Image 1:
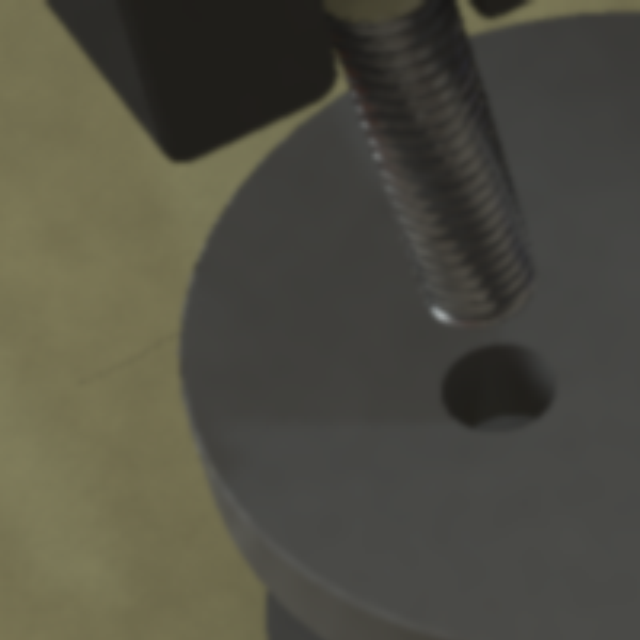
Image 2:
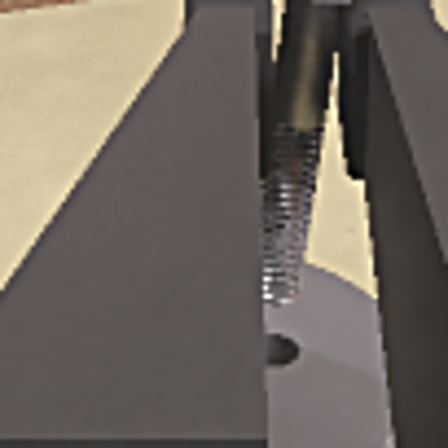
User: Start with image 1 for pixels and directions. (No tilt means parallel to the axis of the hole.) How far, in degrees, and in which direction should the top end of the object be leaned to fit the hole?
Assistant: 6.0° to the right

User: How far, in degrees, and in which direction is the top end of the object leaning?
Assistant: 6.0° to the left

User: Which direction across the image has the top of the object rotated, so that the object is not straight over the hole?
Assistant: Left

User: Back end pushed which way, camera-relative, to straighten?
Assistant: Away from the camera.

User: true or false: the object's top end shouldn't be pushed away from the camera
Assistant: false
